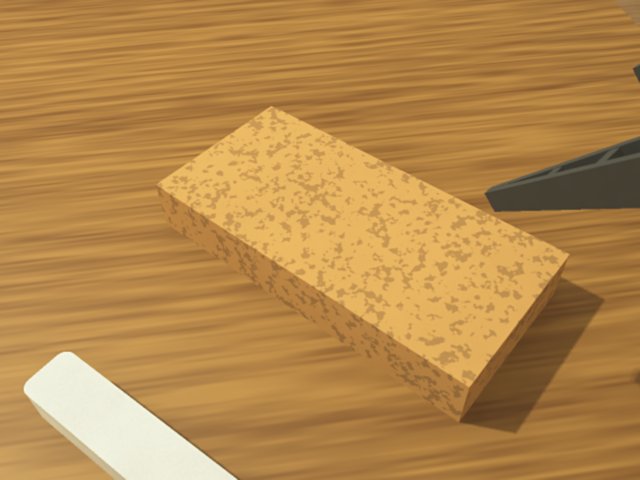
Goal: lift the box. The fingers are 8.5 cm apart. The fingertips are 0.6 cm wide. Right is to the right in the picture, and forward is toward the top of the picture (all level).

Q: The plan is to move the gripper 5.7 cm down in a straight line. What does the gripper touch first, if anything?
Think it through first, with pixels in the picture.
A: Path of the gripper's tip: [573, 130] to [533, 249]
Height above the table: 7.6 cm to 2.0 cm
After 5.1 cm, a finger hits the box at [474, 310].
Answer: The box
